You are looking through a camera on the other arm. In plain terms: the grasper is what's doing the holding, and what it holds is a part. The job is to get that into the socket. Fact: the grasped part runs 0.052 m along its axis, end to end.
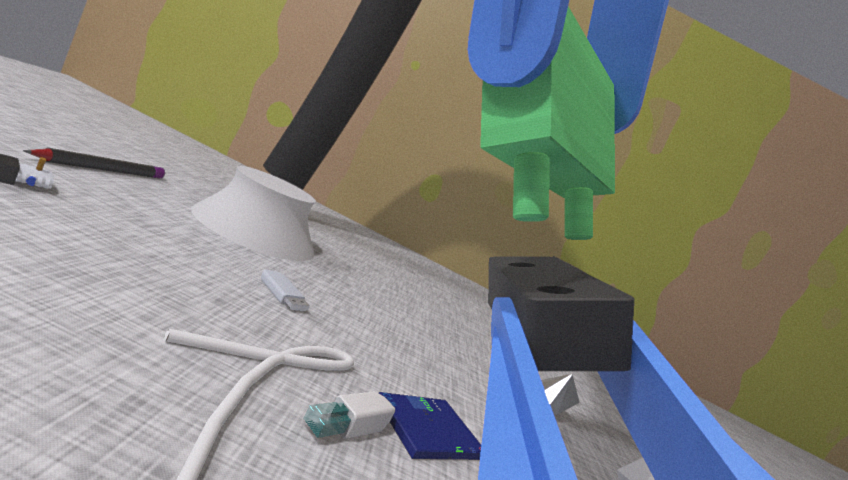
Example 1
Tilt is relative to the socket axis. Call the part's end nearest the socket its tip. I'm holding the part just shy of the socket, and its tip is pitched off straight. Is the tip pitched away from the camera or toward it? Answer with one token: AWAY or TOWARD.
TOWARD

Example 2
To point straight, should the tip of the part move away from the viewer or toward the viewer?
away

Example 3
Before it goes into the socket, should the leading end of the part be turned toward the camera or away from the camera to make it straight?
away

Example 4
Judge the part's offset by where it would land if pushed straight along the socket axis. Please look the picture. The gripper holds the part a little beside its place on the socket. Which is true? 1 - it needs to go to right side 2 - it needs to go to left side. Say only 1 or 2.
2

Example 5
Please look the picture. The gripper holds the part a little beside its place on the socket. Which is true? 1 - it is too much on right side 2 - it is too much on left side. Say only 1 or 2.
1

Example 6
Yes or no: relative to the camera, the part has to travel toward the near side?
No

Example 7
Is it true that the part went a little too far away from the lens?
No
